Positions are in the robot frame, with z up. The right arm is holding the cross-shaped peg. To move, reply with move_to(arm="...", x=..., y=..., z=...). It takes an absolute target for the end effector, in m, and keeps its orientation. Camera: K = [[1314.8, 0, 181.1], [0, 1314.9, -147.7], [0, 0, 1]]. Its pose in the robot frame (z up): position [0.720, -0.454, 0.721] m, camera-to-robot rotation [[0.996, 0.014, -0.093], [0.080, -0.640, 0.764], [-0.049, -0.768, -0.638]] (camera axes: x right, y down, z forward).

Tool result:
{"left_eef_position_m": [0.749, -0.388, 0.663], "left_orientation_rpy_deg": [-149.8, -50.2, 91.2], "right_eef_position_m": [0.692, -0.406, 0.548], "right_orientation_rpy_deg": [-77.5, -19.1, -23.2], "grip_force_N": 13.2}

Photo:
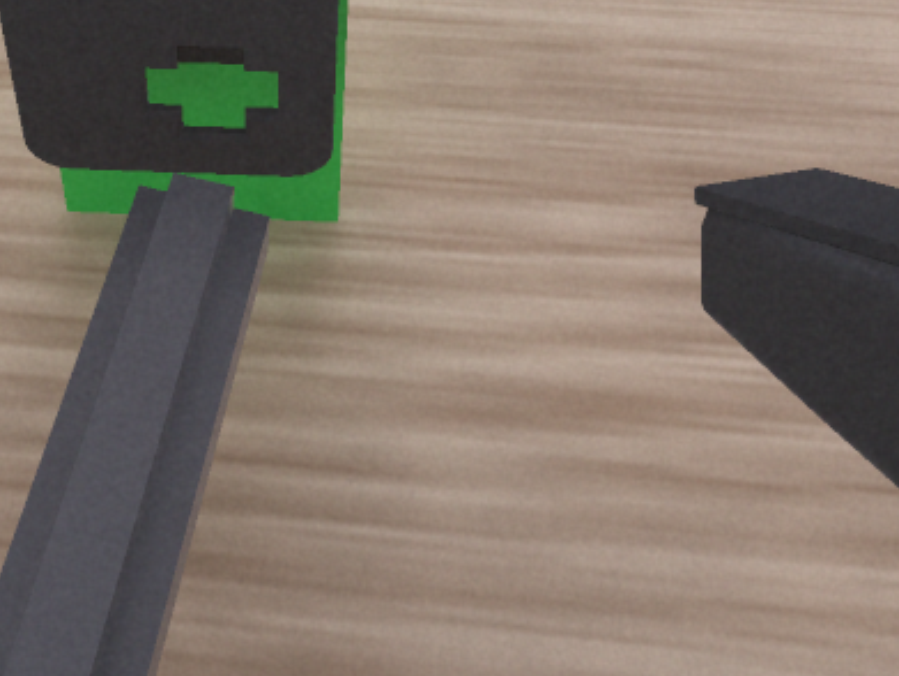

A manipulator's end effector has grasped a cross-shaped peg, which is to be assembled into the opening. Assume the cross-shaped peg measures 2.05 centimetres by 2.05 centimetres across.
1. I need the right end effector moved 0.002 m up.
move_to(arm="right", x=0.692, y=-0.406, z=0.550)

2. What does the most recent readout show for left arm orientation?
[-149.8, -50.2, 91.2]

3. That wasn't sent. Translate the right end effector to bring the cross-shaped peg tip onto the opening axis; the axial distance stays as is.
move_to(arm="right", x=0.692, y=-0.406, z=0.551)
